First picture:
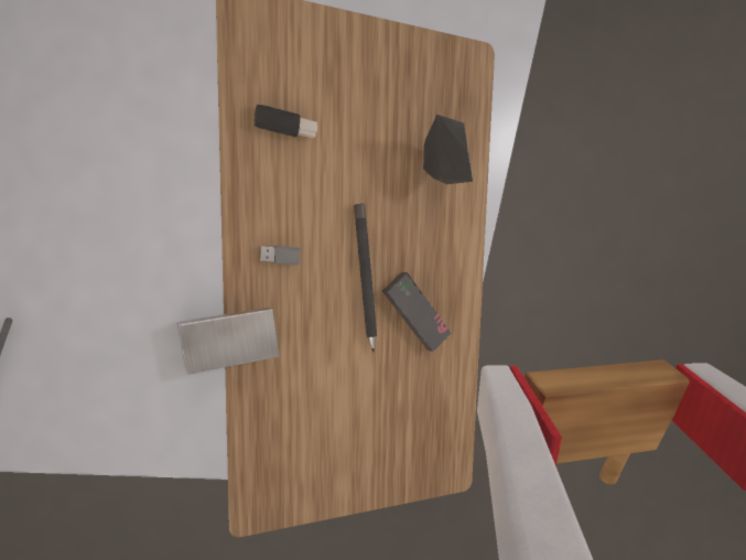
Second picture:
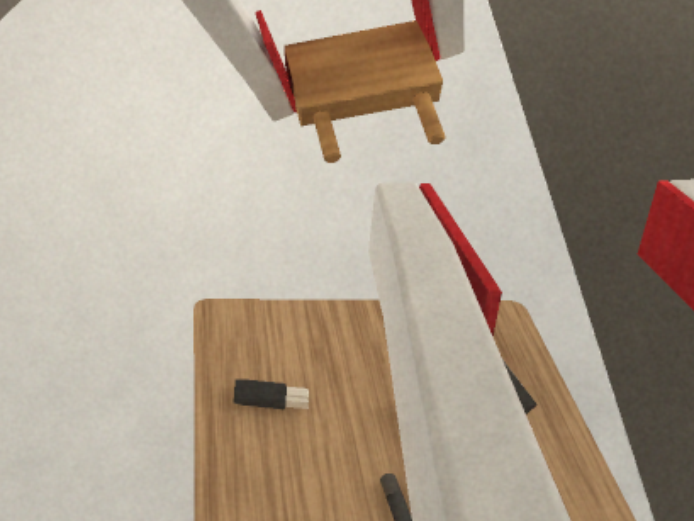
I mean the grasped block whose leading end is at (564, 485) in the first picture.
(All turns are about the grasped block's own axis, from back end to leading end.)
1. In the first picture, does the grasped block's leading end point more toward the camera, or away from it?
Away

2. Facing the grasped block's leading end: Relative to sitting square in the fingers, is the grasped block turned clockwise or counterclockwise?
Clockwise

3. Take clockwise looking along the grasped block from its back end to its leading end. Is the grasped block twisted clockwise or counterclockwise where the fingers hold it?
Counterclockwise
